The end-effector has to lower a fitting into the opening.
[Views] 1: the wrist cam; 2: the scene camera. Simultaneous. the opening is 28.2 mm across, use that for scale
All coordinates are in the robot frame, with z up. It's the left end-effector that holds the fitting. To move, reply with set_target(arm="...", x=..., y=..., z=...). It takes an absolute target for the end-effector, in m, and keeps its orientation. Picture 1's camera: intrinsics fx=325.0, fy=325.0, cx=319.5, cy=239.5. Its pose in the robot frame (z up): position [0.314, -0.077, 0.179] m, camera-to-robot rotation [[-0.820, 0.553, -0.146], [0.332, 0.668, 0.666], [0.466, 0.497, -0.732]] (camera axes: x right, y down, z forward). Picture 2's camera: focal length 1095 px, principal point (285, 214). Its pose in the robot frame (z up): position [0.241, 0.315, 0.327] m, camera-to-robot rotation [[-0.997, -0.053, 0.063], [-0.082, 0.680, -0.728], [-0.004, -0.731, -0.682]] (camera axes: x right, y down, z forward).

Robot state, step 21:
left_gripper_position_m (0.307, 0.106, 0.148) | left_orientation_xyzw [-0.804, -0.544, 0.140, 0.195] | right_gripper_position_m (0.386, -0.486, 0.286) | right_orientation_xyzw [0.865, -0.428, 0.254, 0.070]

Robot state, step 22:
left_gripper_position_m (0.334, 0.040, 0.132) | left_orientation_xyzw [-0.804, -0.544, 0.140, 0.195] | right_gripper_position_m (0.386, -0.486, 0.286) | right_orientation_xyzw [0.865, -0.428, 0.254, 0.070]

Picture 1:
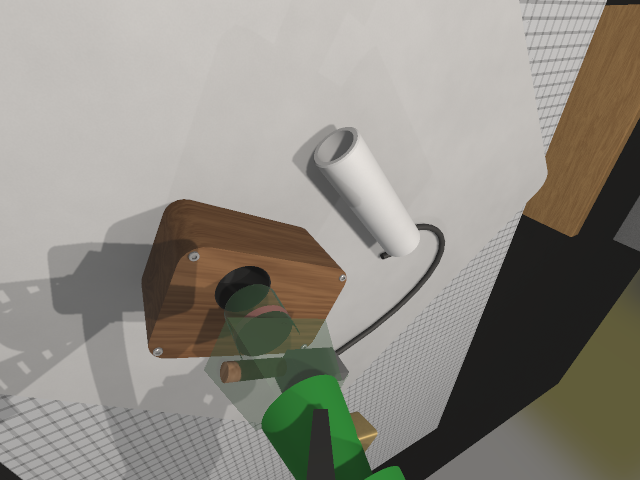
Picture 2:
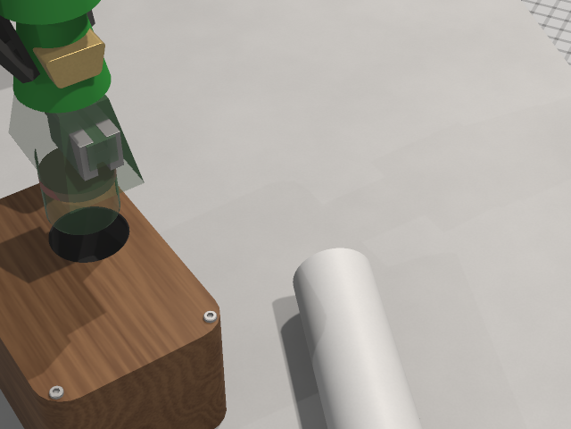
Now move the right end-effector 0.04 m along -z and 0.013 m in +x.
set_target(arm="right", x=0.399, y=-0.486, z=0.246)

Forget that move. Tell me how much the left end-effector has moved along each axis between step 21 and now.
(0.027, -0.066, -0.016)

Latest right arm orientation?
[0.865, -0.428, 0.254, 0.070]
